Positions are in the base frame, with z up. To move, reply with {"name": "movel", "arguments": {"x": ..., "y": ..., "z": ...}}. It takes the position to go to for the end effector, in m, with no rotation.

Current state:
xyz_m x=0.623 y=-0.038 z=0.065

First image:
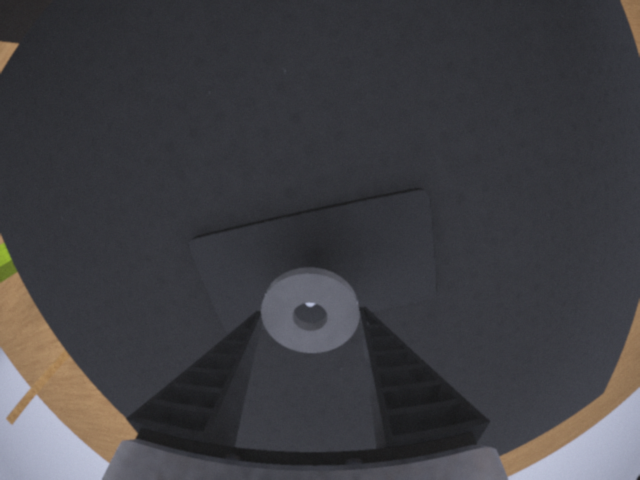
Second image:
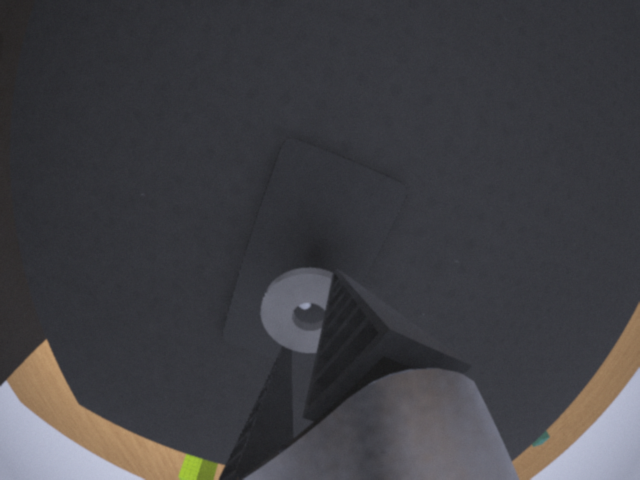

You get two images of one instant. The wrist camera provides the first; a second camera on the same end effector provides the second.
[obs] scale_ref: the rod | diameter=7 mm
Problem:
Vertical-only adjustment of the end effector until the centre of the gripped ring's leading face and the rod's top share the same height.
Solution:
{"name": "movel", "arguments": {"x": 0.623, "y": -0.038, "z": 0.063}}
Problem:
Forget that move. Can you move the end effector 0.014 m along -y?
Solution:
{"name": "movel", "arguments": {"x": 0.623, "y": -0.052, "z": 0.065}}
